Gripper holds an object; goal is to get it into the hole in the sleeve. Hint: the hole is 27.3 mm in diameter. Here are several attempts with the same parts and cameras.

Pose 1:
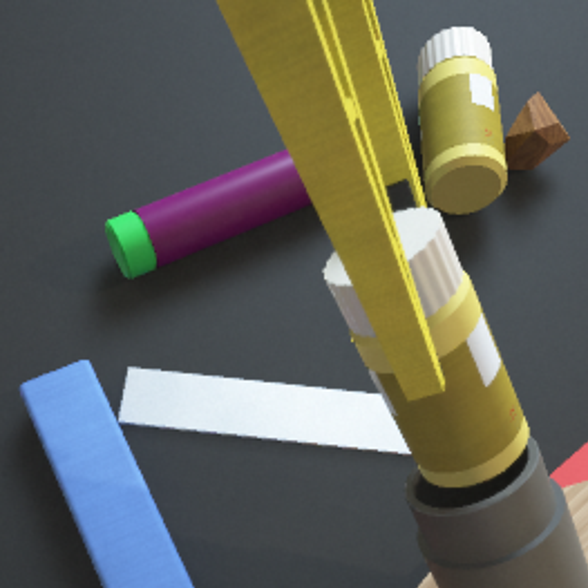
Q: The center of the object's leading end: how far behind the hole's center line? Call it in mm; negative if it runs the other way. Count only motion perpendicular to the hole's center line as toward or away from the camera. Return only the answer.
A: +3.3
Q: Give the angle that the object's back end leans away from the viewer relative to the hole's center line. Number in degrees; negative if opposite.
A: -5.0
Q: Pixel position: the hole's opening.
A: [468, 469]
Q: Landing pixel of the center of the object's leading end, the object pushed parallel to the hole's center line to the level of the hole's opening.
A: [476, 457]

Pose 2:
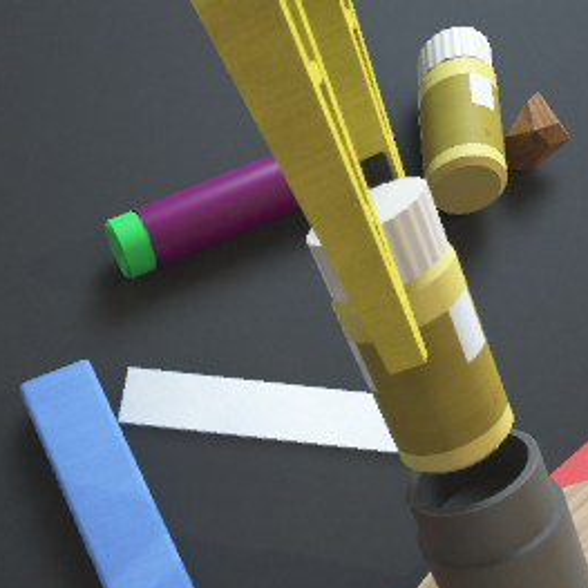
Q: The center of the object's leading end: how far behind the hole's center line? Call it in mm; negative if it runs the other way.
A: 0.0
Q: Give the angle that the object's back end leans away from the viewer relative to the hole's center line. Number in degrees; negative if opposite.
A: 0.0
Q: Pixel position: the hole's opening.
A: [468, 469]
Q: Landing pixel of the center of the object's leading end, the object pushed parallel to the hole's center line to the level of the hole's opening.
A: [468, 469]

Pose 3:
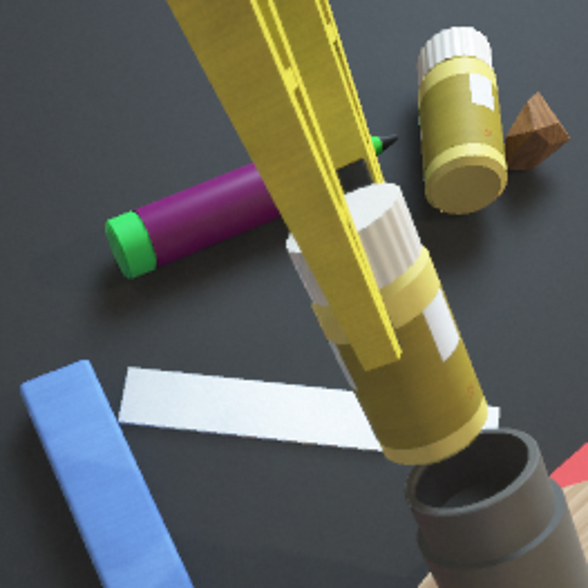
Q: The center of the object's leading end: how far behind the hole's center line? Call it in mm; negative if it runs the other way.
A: +7.8
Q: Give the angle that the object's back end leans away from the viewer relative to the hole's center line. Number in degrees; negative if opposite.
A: -2.3
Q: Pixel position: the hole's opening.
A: [468, 469]
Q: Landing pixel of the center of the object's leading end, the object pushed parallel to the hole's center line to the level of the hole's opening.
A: [446, 458]
